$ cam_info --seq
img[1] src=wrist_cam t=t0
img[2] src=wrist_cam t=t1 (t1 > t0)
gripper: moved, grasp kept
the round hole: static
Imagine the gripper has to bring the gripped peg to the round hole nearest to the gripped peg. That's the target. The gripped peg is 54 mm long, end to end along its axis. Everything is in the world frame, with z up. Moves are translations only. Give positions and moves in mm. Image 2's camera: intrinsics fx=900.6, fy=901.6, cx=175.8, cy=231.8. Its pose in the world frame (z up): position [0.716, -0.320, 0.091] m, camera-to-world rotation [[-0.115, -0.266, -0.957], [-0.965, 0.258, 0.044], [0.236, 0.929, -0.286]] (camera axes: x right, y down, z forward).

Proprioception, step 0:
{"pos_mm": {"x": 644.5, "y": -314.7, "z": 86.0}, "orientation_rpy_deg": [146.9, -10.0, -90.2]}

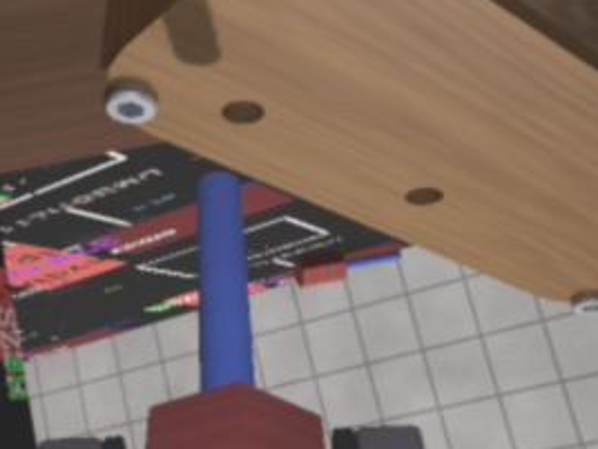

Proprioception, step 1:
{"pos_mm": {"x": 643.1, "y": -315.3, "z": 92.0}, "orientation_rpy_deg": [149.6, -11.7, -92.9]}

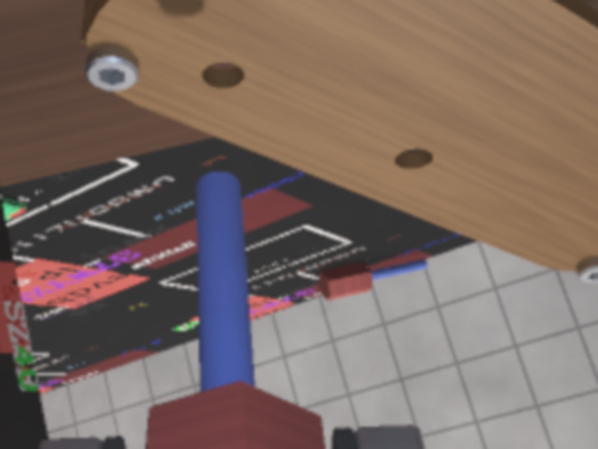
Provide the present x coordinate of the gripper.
643.1
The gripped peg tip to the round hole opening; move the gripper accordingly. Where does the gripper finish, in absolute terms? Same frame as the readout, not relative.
{"x": 637.1, "y": -319.4, "z": 76.8}
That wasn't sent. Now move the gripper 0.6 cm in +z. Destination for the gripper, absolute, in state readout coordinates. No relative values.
{"x": 643.1, "y": -315.3, "z": 98.0}
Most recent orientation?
[149.6, -11.7, -92.9]
